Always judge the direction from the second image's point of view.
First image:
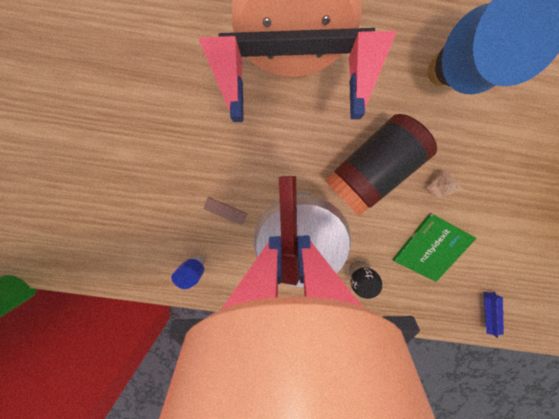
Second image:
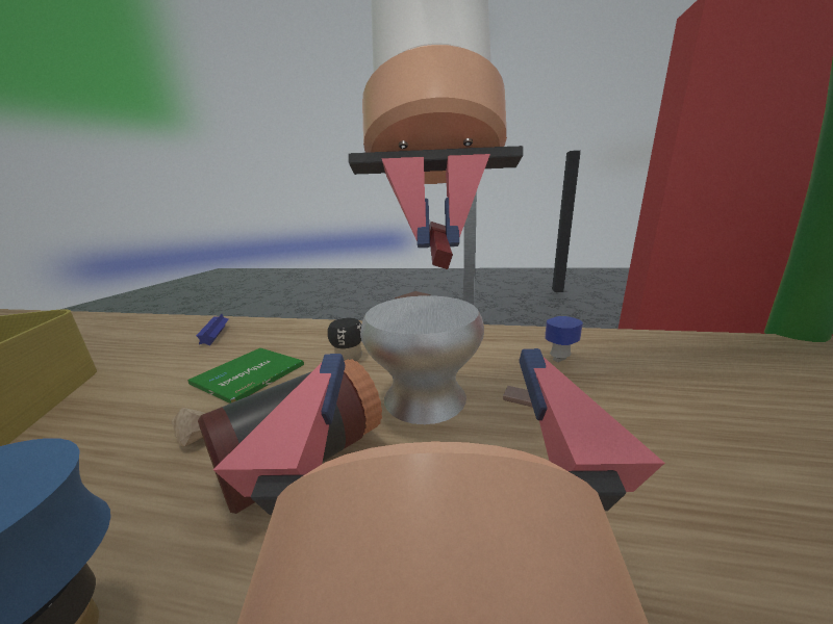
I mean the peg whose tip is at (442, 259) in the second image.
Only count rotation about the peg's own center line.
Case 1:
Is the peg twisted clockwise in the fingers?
yes
